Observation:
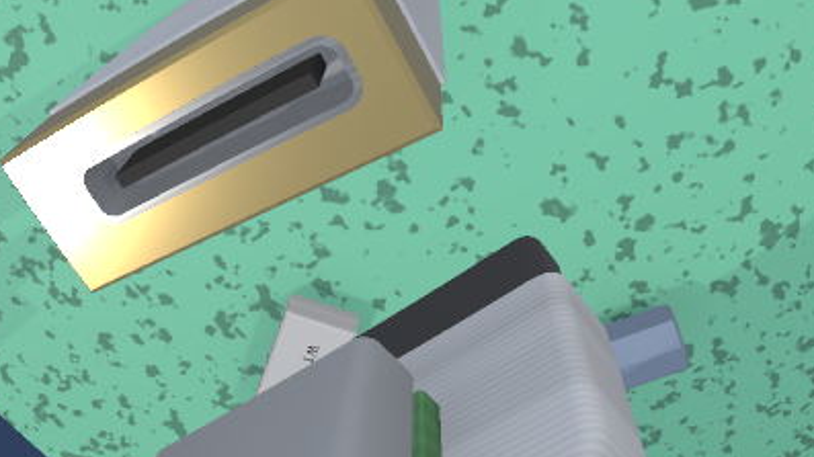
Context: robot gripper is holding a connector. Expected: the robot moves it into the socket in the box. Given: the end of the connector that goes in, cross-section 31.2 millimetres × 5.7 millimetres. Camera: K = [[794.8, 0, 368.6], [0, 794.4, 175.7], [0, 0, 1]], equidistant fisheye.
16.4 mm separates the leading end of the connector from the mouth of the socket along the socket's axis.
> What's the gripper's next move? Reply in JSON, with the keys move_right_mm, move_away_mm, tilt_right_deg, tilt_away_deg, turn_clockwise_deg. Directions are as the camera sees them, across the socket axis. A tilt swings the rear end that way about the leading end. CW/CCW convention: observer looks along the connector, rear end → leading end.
{"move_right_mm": -22.8, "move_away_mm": -5.8, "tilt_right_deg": -2, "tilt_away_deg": -2, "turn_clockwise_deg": 10}
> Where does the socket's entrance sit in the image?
[208, 136]
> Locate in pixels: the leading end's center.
[398, 342]
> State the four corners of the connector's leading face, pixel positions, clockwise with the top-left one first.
[249, 398], [530, 227], [566, 273], [289, 432]
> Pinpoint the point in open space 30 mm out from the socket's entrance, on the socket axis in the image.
[104, 298]
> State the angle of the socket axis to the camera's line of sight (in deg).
27°
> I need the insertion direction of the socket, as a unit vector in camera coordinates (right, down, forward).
[0.07, -0.42, 0.91]
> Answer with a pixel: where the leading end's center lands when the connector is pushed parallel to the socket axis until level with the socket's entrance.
[403, 249]
